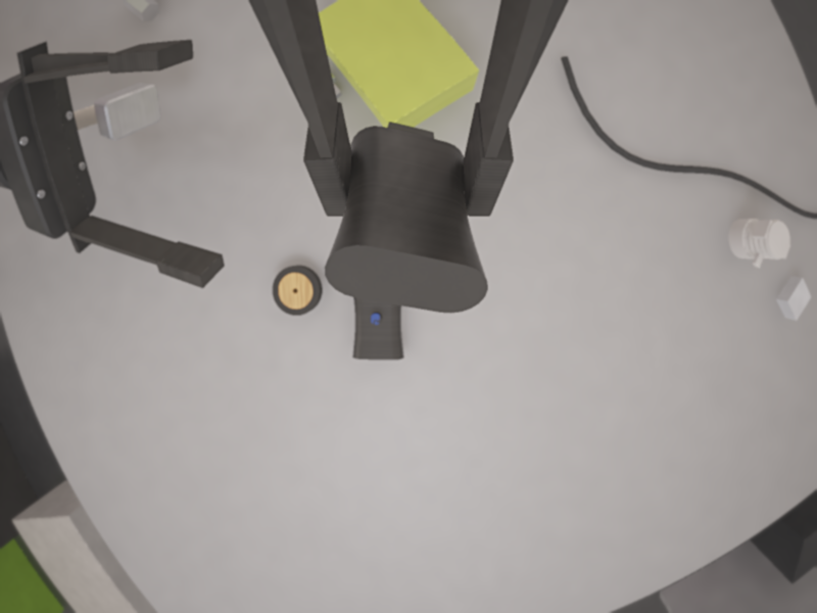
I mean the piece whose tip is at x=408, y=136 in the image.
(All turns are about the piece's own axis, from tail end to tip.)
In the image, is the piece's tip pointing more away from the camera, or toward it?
away
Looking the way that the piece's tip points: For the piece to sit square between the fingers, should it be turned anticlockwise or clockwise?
anticlockwise
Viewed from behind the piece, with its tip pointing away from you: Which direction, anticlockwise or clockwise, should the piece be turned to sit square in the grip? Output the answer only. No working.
anticlockwise
